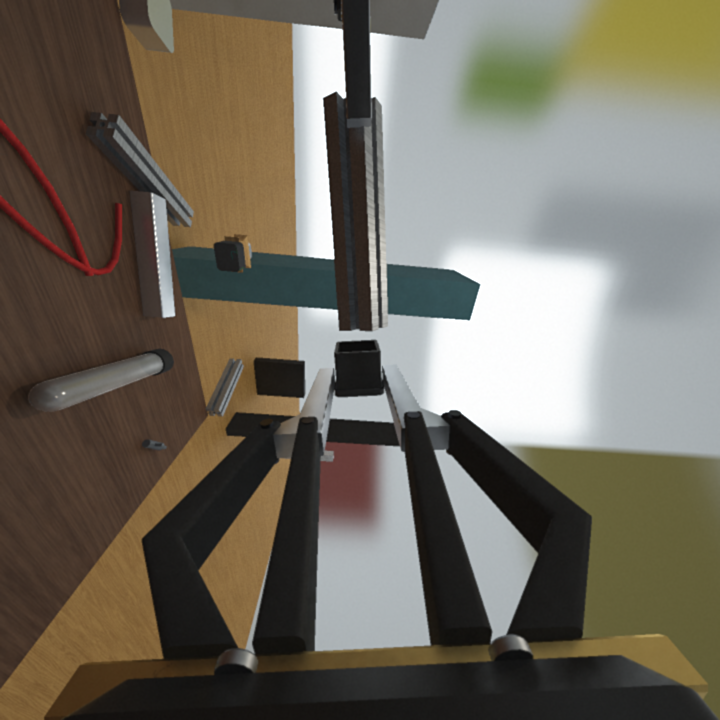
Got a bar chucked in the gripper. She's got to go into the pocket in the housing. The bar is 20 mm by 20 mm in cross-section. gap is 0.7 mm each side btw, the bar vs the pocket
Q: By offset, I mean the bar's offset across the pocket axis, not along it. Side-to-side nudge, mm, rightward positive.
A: -4 mm
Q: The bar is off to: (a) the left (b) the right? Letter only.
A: b
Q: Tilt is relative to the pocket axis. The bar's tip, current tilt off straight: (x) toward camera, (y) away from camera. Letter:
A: x
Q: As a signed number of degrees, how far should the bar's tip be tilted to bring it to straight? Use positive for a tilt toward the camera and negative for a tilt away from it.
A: -6°
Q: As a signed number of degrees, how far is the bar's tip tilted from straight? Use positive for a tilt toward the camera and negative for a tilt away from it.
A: +6°
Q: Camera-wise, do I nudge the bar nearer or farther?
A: farther
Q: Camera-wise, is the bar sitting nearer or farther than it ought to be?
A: nearer
